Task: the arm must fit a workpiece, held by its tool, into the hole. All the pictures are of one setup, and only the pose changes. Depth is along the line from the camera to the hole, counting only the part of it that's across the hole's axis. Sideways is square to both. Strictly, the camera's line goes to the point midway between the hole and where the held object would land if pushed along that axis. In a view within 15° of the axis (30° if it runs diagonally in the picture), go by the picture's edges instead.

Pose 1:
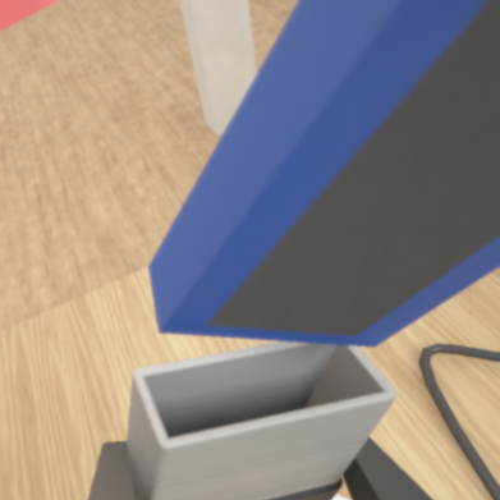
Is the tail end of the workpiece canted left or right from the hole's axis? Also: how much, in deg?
19° right
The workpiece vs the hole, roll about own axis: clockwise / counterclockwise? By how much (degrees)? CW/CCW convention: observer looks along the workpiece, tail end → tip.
8° clockwise
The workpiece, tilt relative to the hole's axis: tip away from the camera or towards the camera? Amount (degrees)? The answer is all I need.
6° away
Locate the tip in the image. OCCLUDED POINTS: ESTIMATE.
(260, 310)

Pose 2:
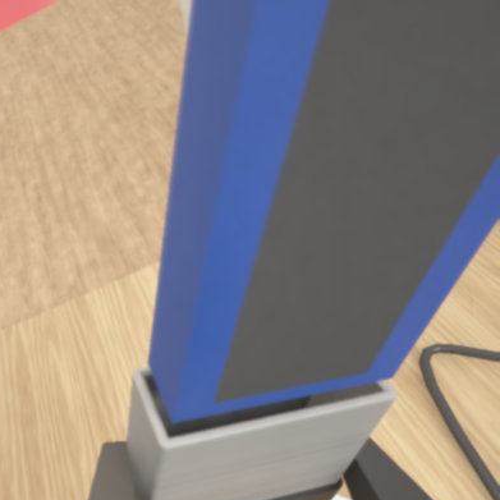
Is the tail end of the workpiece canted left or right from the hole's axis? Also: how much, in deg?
0°
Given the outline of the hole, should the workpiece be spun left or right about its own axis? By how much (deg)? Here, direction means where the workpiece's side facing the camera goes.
1° right
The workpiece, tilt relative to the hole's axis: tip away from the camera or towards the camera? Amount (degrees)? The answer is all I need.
0°
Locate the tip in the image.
(266, 374)

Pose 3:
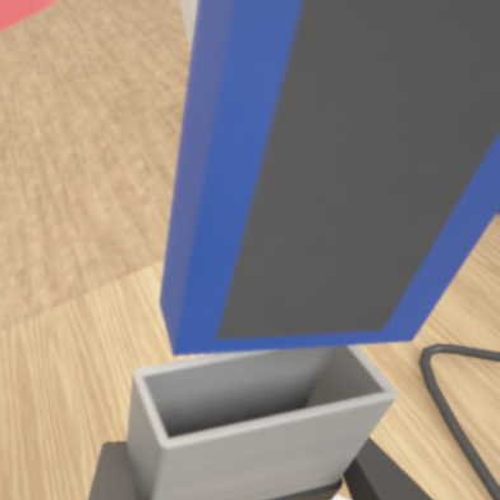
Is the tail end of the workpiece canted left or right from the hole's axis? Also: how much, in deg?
0°
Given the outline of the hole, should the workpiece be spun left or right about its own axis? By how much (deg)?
9° right
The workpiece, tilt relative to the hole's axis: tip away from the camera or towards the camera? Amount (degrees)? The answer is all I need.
0°
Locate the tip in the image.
(278, 325)

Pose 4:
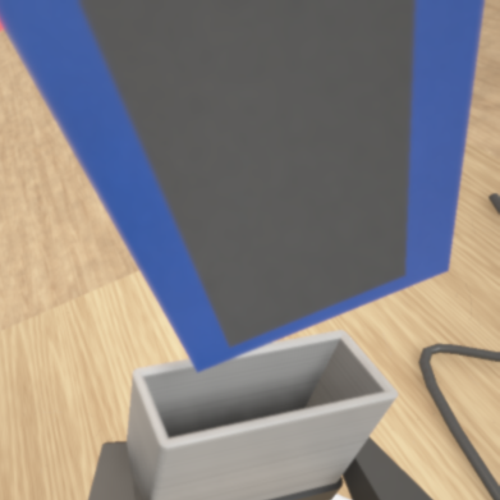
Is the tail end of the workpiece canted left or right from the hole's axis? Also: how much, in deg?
18° left
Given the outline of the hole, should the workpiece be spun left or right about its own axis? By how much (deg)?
5° right
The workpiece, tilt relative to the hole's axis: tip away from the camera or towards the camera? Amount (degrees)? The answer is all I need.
19° away
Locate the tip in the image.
(298, 300)

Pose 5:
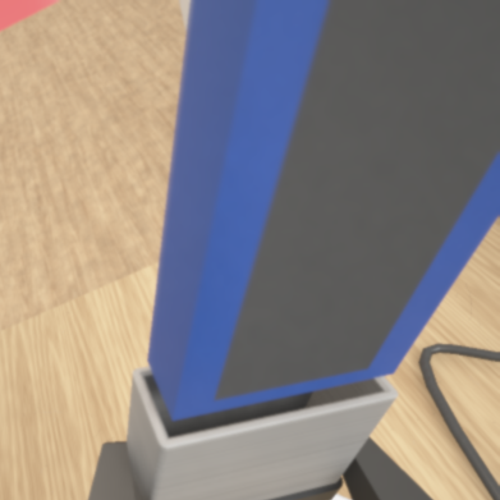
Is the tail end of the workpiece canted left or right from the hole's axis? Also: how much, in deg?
0°
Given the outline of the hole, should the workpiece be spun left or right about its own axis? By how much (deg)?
0°
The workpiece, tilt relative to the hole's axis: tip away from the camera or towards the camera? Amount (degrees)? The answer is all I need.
0°
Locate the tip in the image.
(267, 370)

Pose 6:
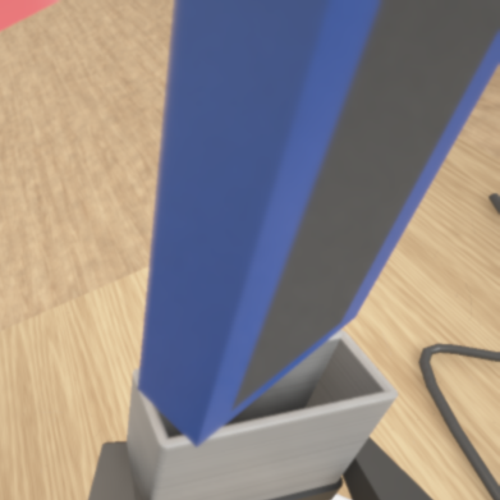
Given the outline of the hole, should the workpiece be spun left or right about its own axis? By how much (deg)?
24° left
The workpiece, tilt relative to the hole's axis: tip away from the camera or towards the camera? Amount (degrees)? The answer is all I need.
4° away
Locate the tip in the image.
(251, 354)

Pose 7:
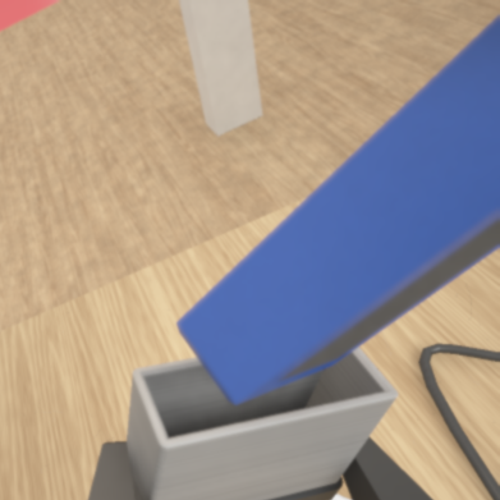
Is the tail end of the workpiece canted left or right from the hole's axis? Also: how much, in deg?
28° right
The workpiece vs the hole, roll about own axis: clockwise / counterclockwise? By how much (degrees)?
22° counterclockwise
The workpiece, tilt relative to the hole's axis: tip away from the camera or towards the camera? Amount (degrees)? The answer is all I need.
21° towards
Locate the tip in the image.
(262, 351)

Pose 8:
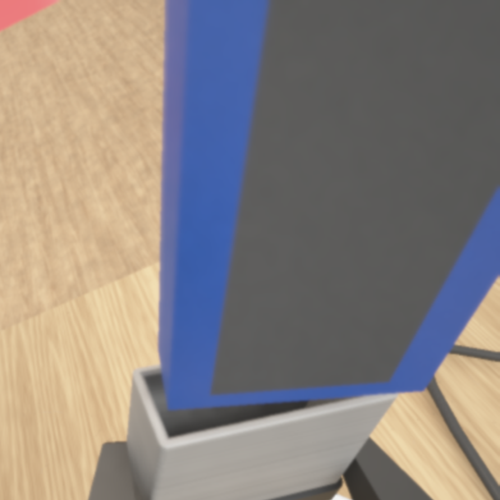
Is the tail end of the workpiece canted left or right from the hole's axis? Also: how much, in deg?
4° left
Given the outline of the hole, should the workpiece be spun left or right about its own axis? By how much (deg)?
12° right
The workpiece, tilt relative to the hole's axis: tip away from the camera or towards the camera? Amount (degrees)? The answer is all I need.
3° away
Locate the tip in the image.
(281, 373)
